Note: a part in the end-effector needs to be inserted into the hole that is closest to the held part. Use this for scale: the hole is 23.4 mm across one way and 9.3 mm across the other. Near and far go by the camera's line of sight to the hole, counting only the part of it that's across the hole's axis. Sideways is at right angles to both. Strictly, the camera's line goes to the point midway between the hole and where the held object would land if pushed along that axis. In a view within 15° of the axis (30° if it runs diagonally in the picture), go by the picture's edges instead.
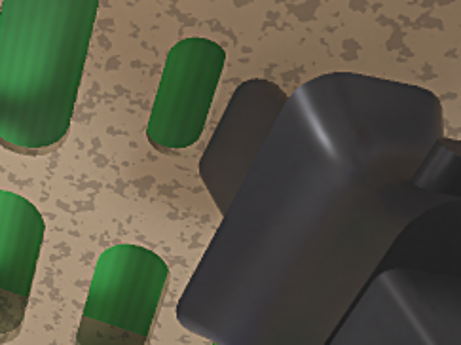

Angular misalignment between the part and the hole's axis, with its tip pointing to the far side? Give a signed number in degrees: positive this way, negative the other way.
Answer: -9
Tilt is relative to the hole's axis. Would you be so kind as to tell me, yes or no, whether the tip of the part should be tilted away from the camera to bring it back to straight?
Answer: Yes
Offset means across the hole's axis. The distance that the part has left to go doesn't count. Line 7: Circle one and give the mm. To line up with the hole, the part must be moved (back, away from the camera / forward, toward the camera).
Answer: Forward, toward the camera, 3.5 mm
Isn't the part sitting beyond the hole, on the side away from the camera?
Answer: Yes
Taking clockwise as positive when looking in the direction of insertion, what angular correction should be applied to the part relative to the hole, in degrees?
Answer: -7°
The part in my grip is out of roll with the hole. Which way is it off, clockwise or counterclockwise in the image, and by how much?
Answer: Clockwise, by 7°.
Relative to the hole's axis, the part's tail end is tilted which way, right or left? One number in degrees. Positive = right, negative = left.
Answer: 13
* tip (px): (236, 130)
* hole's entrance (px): (186, 99)
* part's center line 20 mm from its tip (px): (313, 241)
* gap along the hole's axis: 4.7 mm
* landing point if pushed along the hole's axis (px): (229, 111)
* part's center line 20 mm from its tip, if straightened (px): (270, 229)
